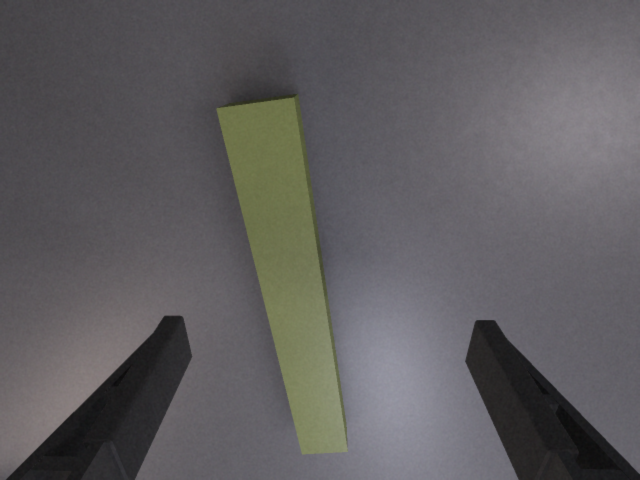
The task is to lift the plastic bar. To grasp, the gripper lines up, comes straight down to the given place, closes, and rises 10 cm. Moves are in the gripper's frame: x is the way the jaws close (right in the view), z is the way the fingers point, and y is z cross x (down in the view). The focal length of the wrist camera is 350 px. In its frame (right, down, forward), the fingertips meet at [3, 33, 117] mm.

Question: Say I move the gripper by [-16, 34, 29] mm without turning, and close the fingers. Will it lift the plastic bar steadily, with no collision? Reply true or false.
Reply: true

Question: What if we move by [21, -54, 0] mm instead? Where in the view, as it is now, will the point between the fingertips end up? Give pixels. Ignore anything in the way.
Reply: [410, 184]

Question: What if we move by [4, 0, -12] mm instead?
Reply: [341, 365]

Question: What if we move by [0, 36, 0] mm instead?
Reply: [326, 411]

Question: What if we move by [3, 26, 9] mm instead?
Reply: [335, 372]

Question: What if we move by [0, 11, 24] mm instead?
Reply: [327, 318]

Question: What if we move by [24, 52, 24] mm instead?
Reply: [379, 388]
